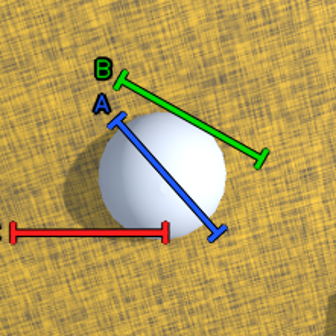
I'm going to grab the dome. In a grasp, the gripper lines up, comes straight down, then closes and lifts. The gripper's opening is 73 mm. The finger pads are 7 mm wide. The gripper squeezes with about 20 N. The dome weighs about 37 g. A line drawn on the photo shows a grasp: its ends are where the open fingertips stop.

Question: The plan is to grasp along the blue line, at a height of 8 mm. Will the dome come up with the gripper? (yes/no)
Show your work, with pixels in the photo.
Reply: Open fingertips: (116, 120) and (217, 233)
Way in: clear.
The fingers overlap it by 23 mm from their tips.
Width at the pads: 59 mm
Once gripped, the pads press on it about 15° from head-on.
Weight: about 37 g
Center of mass: (163, 180), 2 mm horizontally from the middle of where it's gripped
The pads can hold that.
Answer: yes
